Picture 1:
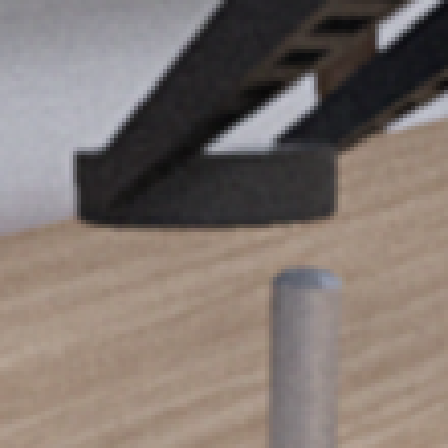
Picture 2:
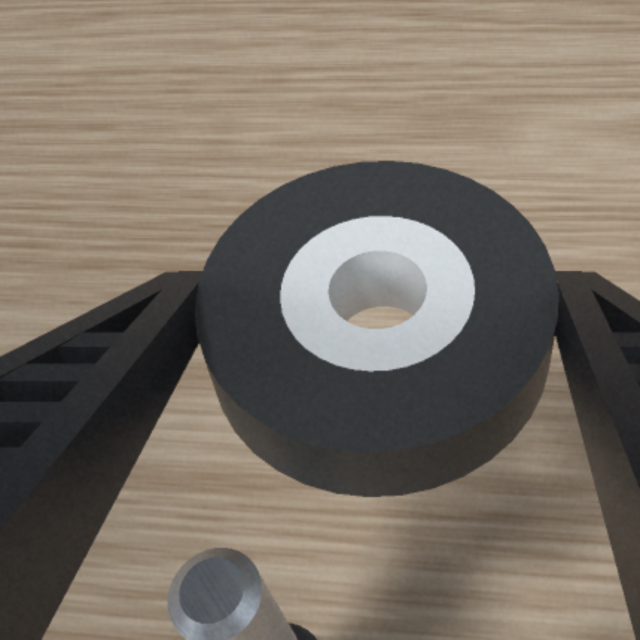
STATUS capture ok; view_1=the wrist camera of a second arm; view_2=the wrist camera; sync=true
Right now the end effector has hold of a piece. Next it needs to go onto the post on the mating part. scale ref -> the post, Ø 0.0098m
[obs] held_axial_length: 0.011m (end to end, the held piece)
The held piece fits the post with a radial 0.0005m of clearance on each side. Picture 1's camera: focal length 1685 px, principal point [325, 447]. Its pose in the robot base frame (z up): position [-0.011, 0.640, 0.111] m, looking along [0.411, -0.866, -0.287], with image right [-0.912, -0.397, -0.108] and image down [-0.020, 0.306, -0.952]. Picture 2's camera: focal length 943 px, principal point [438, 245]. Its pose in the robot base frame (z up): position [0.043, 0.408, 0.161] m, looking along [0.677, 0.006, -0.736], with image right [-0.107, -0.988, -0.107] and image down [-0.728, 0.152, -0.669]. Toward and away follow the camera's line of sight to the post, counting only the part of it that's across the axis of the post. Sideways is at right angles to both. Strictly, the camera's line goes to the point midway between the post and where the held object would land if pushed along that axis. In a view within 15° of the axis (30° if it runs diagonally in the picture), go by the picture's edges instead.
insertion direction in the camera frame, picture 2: [0.02, 0.59, 0.81]
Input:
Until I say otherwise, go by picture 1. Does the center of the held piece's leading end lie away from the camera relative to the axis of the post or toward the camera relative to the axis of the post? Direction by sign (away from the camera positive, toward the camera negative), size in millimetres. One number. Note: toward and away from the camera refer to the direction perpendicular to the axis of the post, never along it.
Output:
29
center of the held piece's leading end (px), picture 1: [208, 218]
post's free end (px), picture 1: [306, 271]
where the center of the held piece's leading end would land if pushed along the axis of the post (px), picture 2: [383, 354]
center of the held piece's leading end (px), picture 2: [382, 343]
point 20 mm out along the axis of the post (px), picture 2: [161, 521]
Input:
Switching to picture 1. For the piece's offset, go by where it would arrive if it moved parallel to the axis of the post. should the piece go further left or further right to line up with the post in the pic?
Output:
further right
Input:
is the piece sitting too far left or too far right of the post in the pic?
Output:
too far left
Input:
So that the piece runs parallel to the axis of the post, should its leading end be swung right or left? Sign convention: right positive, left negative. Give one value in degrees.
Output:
-2.7
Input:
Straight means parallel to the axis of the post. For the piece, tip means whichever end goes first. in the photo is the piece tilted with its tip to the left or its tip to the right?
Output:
right
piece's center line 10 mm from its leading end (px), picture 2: [378, 291]
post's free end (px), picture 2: [211, 590]
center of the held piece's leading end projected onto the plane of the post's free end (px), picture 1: [207, 236]
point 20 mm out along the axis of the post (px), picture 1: [310, 120]
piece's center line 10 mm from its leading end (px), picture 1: [205, 151]
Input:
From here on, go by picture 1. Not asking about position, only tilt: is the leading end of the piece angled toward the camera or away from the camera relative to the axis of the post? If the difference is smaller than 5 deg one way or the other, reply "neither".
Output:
neither
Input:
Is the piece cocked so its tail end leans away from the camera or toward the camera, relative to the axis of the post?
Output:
away
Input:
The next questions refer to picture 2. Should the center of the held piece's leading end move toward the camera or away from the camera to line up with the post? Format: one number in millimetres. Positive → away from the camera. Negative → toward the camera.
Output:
-19
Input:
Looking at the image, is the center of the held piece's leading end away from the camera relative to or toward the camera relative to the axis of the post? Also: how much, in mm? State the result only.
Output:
19 mm away
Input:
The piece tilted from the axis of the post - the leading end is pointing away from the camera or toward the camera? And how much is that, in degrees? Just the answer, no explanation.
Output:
3.3 deg toward
